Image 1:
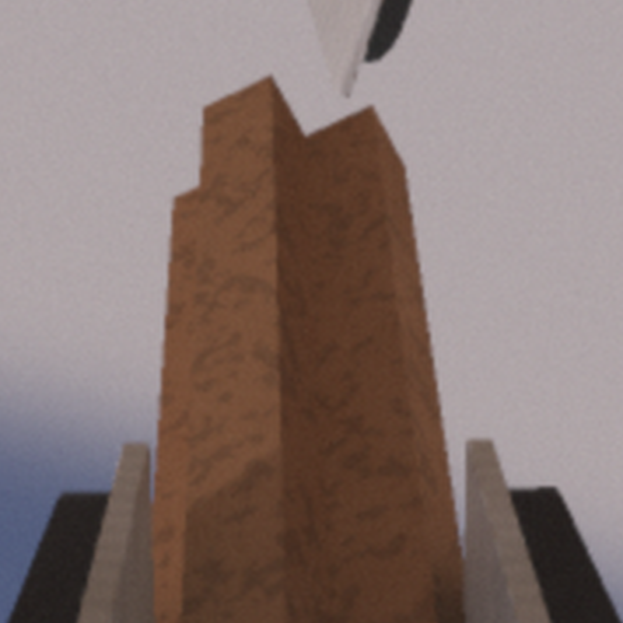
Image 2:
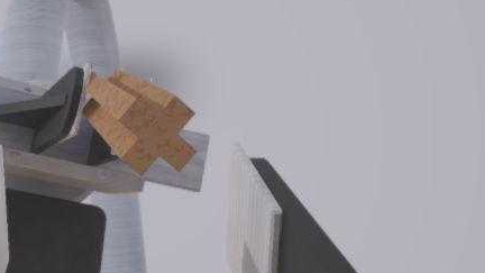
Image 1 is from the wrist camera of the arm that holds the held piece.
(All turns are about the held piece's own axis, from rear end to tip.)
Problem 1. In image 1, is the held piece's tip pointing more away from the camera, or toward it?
Away

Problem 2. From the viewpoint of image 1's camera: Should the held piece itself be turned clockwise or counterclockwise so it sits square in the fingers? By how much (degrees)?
Clockwise, 26°
